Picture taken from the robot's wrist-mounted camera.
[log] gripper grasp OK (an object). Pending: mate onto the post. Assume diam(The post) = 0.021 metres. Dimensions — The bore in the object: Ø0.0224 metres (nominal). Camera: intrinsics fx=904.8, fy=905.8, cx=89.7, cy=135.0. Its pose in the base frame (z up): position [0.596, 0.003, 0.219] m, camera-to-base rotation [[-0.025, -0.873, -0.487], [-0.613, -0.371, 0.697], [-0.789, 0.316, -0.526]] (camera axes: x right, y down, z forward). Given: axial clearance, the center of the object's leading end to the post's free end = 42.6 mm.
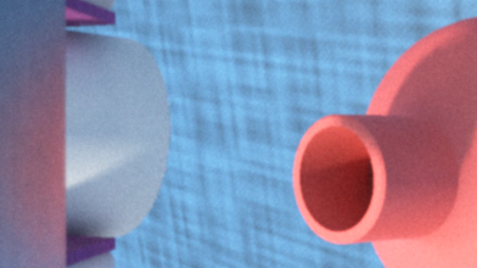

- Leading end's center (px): (116,137)
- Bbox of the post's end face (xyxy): [293, 117, 381, 241]
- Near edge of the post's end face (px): (381,179)
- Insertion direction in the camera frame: [0.88, 0.00, 0.47]
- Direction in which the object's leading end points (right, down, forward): [0.88, 0.07, 0.47]
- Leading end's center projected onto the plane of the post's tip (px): (349,137)

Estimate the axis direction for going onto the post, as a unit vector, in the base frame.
[-0.25, -0.21, -0.94]

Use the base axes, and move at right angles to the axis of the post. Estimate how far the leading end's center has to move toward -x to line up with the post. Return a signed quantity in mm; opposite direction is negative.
7

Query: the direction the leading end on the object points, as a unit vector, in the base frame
[-0.31, -0.24, -0.92]

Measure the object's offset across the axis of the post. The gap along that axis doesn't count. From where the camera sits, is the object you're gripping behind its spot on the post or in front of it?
In front

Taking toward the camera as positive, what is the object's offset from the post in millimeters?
3 mm

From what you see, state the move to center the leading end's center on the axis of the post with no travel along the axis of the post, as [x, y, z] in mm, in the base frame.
[-7.3, 0.4, 1.8]

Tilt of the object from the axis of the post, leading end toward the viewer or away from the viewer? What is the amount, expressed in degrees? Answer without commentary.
0°
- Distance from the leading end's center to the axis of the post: 8 mm
